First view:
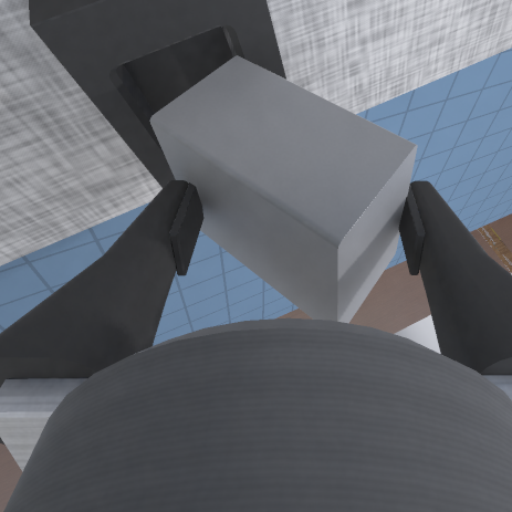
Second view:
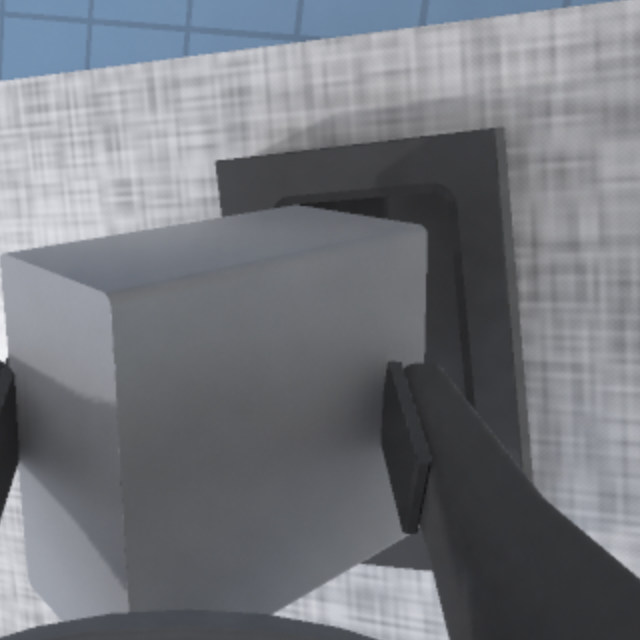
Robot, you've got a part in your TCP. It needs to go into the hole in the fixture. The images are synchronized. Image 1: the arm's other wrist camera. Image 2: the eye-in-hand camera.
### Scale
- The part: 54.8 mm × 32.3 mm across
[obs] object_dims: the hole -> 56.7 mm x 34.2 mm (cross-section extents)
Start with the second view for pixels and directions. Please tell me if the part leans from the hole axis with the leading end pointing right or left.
right
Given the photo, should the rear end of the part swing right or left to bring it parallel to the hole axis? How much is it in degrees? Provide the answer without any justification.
28 degrees right
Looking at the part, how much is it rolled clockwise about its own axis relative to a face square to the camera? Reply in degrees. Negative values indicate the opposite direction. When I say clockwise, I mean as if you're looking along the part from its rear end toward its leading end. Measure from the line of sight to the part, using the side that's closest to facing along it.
29
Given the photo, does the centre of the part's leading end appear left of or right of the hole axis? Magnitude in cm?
0.1 cm right
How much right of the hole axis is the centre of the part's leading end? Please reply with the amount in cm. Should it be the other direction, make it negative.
0.1
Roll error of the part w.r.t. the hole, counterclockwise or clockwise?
clockwise
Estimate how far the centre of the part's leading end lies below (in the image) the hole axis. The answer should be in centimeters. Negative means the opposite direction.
0.0
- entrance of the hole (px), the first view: [203, 110]
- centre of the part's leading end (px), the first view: [216, 148]
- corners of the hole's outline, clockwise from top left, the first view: [113, 72], [227, 27], [267, 138], [185, 175]
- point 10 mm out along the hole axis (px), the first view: [211, 131]
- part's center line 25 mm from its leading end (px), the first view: [276, 187]
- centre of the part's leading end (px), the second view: [352, 361]
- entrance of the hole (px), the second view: [372, 337]
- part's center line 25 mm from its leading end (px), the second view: [248, 397]
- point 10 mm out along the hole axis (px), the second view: [359, 351]
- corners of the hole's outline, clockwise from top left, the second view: [279, 206], [445, 191], [470, 475], [308, 466]
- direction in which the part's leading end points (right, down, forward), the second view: [0.78, -0.15, 0.61]
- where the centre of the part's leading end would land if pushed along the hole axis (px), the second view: [375, 337]
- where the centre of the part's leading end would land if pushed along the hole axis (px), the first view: [202, 111]
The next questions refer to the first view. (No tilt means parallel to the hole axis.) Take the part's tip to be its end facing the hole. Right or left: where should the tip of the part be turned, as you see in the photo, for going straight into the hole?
right
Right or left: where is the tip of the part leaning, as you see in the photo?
left
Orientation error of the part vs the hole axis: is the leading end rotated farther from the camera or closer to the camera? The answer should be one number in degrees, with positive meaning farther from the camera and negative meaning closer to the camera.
1
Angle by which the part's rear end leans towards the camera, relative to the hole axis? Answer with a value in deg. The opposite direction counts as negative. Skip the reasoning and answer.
1
